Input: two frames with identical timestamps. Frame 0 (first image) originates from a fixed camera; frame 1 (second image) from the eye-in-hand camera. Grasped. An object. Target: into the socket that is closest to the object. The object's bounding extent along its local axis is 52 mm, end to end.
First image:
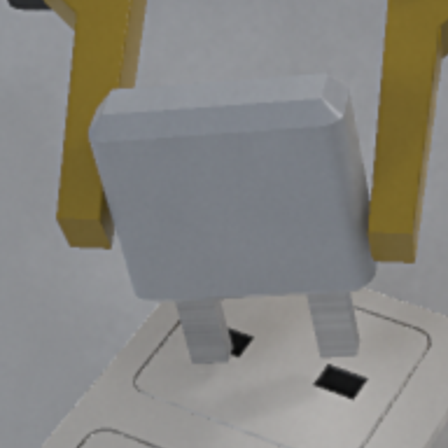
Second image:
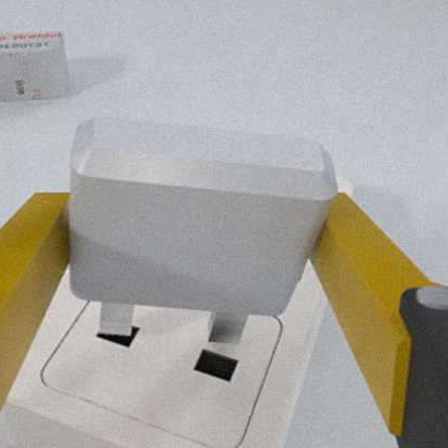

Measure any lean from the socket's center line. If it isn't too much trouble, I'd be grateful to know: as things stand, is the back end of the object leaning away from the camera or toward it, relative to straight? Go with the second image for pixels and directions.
Toward

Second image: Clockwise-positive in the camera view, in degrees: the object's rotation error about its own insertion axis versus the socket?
-22°

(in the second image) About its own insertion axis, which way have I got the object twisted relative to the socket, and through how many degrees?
Counterclockwise, through 22 degrees.

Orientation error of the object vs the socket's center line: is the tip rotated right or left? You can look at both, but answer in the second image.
Left

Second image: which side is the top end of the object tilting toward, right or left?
right

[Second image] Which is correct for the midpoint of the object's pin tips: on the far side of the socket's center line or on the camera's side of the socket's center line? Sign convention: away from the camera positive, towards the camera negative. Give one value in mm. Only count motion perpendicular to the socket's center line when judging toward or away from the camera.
1.7

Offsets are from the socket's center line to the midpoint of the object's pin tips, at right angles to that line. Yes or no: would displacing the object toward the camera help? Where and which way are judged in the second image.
Yes
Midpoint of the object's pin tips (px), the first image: (276, 354)
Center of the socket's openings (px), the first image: (283, 360)
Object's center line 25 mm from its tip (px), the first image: (248, 235)
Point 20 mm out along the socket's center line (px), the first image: (276, 276)
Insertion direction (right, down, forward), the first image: [0.03, 0.72, 0.70]
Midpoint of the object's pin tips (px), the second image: (169, 331)
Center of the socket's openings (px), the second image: (165, 348)
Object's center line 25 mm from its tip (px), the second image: (185, 255)
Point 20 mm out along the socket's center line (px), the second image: (163, 281)
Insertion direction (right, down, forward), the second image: [0.00, 0.78, 0.63]
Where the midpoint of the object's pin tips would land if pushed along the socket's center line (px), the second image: (169, 341)
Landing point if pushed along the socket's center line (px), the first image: (277, 367)
